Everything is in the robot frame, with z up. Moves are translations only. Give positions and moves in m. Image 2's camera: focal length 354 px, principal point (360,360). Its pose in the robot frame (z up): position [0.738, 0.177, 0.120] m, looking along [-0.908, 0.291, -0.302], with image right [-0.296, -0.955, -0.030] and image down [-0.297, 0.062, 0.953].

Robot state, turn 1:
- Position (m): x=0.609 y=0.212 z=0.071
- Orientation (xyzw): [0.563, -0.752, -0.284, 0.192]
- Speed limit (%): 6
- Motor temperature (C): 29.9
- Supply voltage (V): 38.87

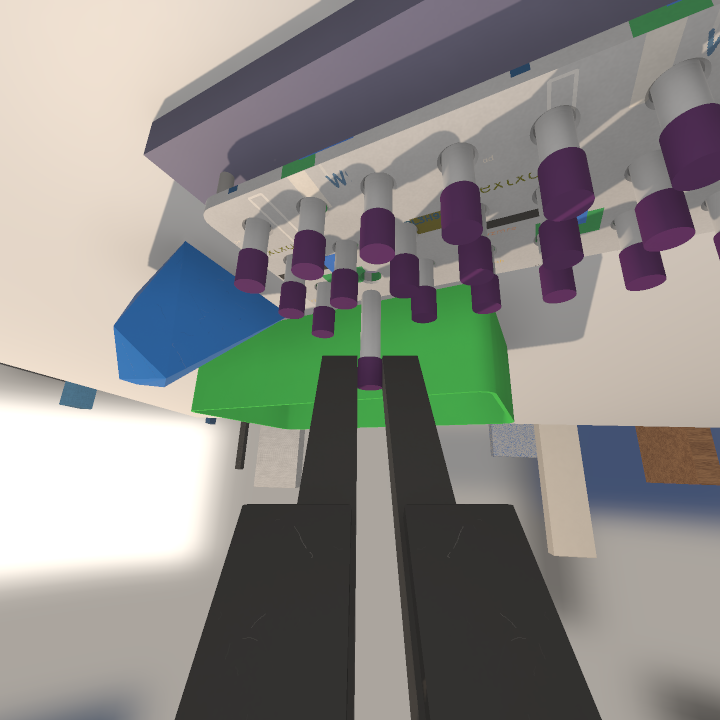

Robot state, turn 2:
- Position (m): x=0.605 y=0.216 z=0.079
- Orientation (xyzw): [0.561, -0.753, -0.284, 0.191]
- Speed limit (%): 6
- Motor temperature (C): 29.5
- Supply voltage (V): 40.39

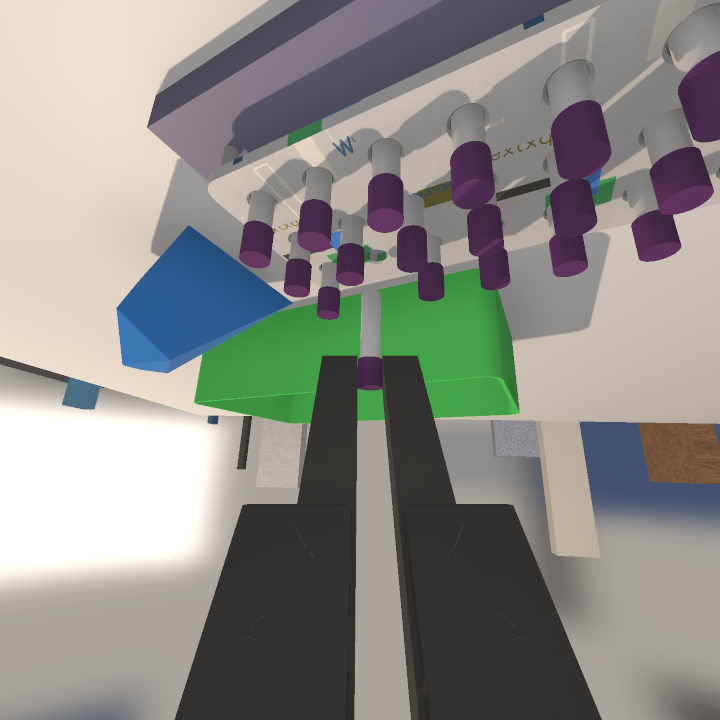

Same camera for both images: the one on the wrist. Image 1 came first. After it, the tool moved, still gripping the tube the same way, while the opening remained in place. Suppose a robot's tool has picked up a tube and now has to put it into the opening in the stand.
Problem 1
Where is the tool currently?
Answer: x=0.605 y=0.216 z=0.079
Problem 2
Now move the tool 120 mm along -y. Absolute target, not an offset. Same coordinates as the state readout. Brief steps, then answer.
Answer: Now at x=0.605 y=0.216 z=0.079
Move by x=0.000 y=-0.120 z=0.000
x: 0.605 + 0.000 = 0.605
y: 0.216 - 0.120 = 0.096
z: 0.079 + 0.000 = 0.079
So: x=0.605 y=0.096 z=0.079
